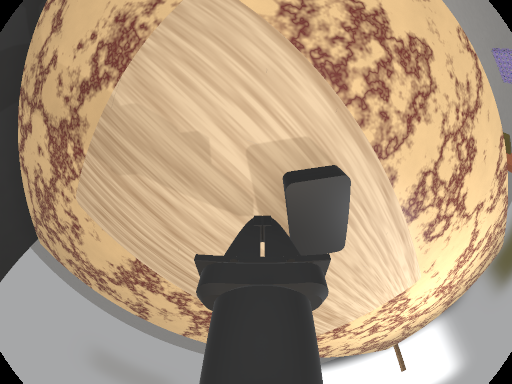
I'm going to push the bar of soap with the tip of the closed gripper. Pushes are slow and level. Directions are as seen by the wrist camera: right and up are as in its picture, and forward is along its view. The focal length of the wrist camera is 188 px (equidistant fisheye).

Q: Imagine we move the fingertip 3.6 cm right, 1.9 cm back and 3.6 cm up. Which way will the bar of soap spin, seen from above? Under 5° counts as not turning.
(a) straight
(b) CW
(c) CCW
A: b

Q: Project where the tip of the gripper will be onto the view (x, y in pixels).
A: [309, 181]

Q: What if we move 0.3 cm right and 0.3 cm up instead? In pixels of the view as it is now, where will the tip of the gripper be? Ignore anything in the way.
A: [265, 220]

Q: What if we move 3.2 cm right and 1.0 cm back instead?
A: [301, 225]

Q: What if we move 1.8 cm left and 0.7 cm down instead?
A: [241, 231]
